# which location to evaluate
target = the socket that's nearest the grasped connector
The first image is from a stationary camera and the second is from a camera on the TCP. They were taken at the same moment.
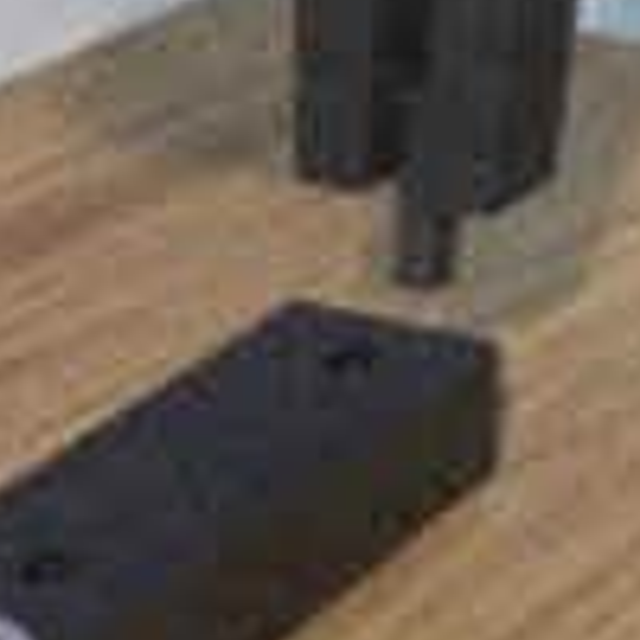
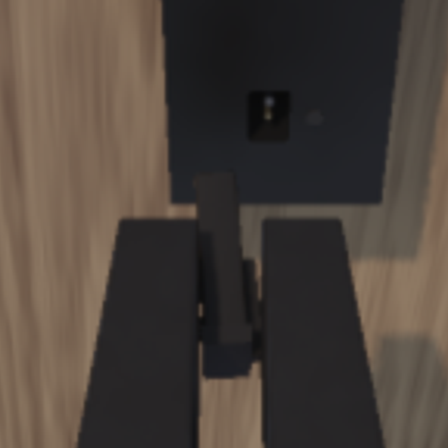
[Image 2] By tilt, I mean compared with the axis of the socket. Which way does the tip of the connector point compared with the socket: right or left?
Left
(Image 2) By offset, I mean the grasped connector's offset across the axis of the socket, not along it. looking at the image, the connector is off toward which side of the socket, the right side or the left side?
the left side
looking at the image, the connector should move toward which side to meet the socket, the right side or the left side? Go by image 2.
the right side
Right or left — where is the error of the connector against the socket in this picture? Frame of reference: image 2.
Left
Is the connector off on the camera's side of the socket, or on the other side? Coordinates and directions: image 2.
the other side
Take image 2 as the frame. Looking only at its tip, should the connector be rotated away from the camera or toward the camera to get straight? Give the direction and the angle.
Away from the camera, 17°
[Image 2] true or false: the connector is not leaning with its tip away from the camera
true
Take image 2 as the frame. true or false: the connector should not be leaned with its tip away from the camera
false
